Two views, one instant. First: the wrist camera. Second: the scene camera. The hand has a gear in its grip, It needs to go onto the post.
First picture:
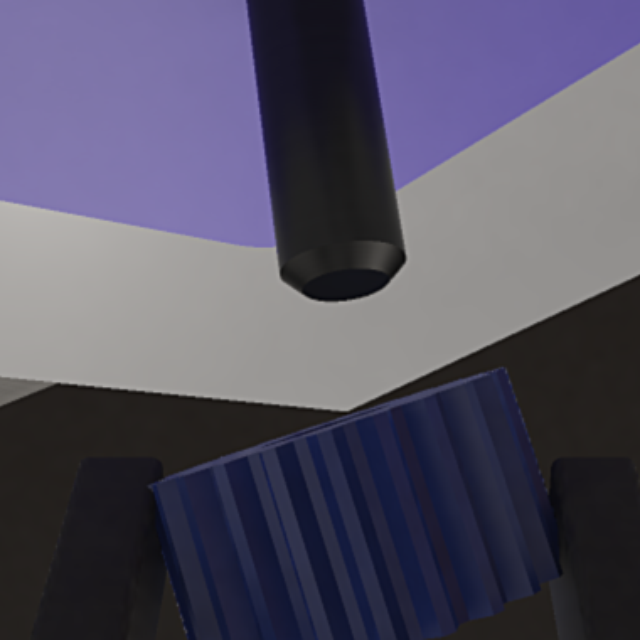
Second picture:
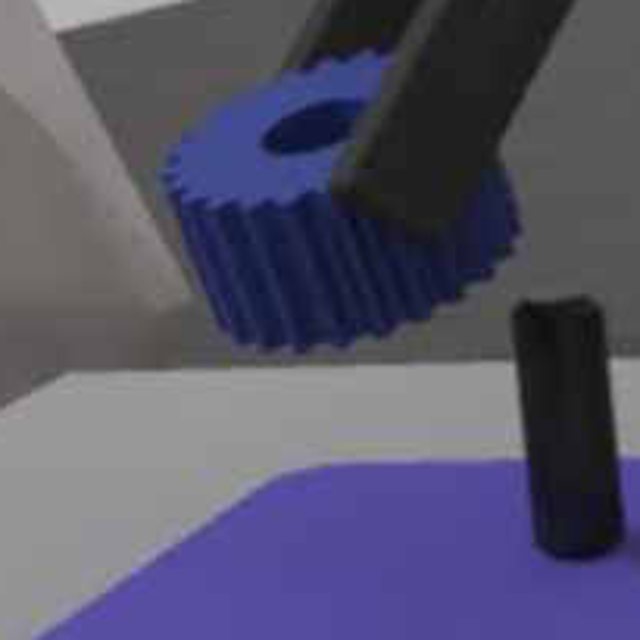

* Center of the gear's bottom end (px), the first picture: (326,425)
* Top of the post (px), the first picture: (345,285)
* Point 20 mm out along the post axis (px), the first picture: (383,549)
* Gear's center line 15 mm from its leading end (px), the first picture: (379,595)
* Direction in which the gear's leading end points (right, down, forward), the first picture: [-0.31, -0.94, 0.16]
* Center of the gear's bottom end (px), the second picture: (369,268)
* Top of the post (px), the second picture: (555,293)
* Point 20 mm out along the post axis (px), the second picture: (536,107)
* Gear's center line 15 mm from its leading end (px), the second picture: (324,143)
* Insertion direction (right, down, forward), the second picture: [0.08, 0.98, 0.17]
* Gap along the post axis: 6 mm
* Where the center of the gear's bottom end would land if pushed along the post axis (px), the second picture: (375,320)
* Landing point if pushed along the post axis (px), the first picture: (318,365)
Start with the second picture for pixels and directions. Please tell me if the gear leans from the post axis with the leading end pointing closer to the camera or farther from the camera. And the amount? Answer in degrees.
Farther, 15 degrees
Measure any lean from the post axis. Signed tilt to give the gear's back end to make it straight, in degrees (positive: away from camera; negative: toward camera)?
+15°
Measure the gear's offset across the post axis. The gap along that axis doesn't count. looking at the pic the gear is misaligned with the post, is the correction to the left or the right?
to the right
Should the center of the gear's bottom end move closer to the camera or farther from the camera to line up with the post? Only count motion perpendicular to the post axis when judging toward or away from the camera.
Farther
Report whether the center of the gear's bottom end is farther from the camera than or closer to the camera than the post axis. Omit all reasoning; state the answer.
Closer
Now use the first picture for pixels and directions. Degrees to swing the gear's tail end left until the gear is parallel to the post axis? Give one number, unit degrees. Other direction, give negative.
10
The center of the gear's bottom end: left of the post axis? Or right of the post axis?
Left
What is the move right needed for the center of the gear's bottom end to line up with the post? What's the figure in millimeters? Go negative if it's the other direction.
3
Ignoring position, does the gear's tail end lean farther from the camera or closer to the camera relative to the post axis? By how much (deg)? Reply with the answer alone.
Farther, 16 degrees
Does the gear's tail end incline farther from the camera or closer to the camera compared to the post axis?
Farther
